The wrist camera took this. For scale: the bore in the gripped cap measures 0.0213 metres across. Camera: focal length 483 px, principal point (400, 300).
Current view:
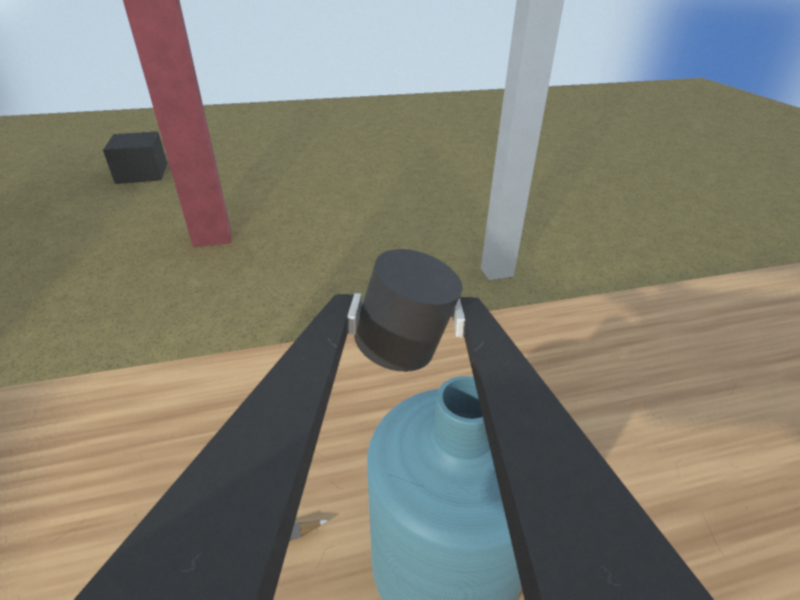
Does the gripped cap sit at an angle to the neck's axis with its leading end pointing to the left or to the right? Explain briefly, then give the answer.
Leading end at (394, 341)
20 mm back along its center line: (413, 290)
If it were straight, that would be at (394, 288)
The difference has a component of 18.8 px to the right
At about 3.55 px/mm, that's 18.8 / 3.55 = 5.3 mm
Its tail end leans asin(5.3 / 20) = 15° that way, so its leading end points to the left
=> Left
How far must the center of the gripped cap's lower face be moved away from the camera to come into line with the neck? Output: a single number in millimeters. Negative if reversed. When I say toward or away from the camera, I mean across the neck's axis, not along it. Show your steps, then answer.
Leading end at (394, 341), neck at (468, 398)
Gap along the axis ≈ 21.4 mm
Pushed straight on, it lands at (393, 390)
Its miss has a component of 1.4 px further from the camera
Scale that way ≈ 2.29 px/mm
Offset = 1.4 / 2.29 = 0.6 mm
=> -0.6
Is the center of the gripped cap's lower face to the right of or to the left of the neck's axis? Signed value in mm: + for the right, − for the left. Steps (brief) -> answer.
Leading end at (394, 341), neck at (468, 398)
Gap along the axis ≈ 21.4 mm
Pushed straight on, it lands at (393, 390)
Its miss has a component of 75.1 px to the left
Scale that way ≈ 3.05 px/mm
Offset = 75.1 / 3.05 = 24.6 mm
=> -24.6
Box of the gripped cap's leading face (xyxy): [353, 314, 433, 372]
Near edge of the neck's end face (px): (468, 422)
